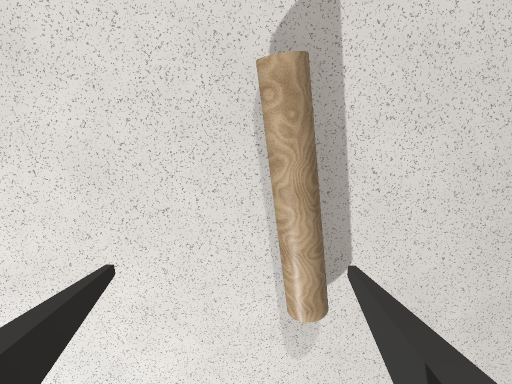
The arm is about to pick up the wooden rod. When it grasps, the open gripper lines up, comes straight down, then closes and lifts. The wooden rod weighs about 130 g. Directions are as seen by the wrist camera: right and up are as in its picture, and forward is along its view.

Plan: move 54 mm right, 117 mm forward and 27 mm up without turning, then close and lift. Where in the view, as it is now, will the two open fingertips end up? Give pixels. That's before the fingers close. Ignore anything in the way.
[253, 196] and [367, 196]

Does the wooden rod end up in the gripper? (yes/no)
yes

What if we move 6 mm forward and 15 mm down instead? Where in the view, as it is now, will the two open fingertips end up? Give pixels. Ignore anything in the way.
[122, 302] and [342, 303]

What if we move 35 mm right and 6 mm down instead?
[204, 285] and [437, 286]
